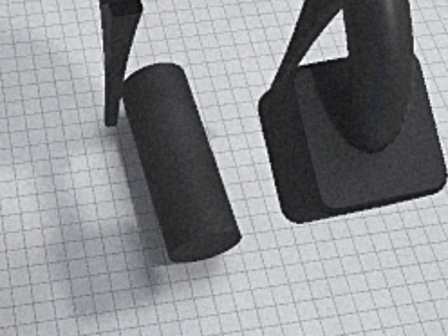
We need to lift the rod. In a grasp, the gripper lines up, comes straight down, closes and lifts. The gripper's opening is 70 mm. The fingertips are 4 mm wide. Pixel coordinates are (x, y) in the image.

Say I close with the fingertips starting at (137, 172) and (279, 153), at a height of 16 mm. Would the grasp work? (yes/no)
yes
